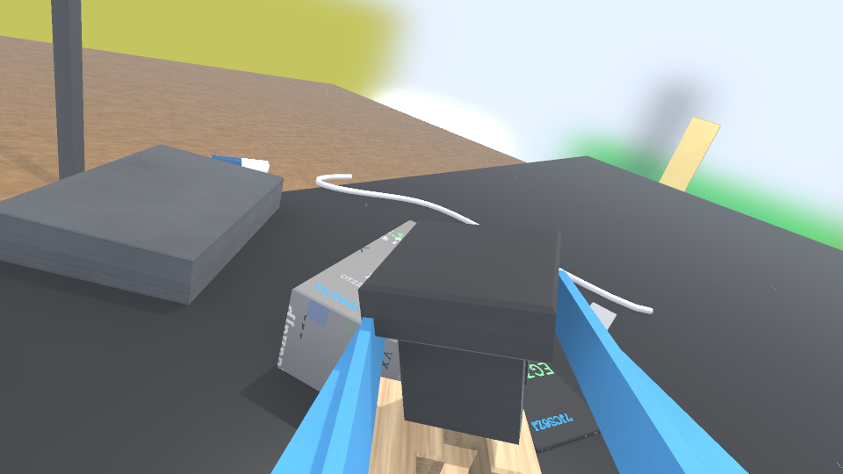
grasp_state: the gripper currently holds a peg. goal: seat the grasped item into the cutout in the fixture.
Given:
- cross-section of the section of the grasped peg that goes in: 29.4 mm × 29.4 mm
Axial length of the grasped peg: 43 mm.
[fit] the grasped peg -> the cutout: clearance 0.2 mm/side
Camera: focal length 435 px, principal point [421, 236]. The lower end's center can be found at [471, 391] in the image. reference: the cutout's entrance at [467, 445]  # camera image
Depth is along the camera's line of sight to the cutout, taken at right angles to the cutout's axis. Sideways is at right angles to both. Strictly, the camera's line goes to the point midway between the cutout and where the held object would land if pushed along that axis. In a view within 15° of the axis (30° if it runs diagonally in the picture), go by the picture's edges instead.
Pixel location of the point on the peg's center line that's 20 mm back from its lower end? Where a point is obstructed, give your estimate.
[471, 332]
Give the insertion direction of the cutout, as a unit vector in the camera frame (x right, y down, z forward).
[-0.28, 0.88, 0.38]
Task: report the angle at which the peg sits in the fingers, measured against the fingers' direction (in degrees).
90
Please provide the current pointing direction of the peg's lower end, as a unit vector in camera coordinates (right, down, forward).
[0.05, 0.92, 0.39]
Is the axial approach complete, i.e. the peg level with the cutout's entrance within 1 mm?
no
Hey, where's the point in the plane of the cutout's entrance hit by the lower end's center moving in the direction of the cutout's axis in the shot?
[454, 431]
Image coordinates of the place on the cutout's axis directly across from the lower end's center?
[485, 404]
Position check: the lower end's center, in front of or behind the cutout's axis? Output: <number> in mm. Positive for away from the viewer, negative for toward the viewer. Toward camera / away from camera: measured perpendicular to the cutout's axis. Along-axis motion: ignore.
2
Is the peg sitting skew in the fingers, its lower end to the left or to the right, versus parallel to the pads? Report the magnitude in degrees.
0°
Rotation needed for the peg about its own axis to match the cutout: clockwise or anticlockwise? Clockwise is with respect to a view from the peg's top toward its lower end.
anticlockwise
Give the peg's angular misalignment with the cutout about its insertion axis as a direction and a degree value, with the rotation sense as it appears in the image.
clockwise 17 deg
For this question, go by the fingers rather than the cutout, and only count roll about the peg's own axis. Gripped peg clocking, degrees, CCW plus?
-17°
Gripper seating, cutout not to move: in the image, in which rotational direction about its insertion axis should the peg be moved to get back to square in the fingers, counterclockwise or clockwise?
Counterclockwise
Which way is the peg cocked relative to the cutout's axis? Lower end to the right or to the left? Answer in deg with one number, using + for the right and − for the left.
17
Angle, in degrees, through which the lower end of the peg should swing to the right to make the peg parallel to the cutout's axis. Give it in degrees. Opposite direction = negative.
-17
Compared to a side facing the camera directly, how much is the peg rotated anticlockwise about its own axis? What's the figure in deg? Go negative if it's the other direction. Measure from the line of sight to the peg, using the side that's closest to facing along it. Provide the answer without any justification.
-12
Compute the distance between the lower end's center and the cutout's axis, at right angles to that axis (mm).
5
